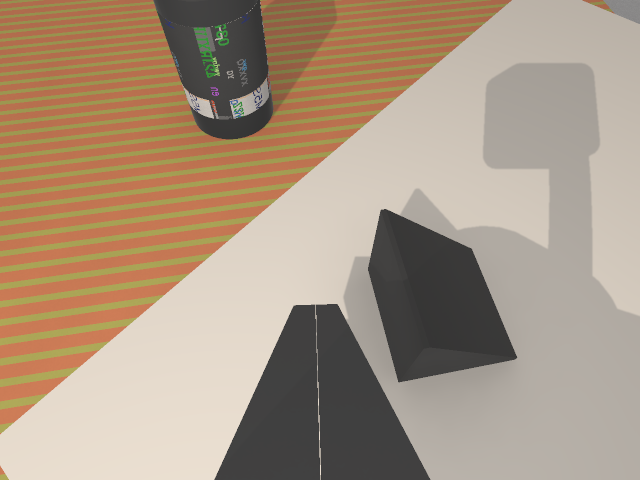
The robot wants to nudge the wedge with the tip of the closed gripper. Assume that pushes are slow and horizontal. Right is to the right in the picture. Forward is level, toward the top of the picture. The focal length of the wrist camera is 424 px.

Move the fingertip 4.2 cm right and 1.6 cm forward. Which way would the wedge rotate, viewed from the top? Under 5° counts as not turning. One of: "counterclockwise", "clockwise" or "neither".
neither

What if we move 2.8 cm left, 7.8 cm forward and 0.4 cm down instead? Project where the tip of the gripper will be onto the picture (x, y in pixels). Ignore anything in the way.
[252, 149]

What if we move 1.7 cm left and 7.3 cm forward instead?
[277, 151]

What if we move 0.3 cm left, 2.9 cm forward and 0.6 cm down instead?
[308, 254]

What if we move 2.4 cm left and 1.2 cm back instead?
[241, 358]

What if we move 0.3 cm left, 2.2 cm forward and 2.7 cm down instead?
[308, 292]

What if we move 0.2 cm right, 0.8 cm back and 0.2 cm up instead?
[322, 343]

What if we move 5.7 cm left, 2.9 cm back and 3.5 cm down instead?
[162, 428]
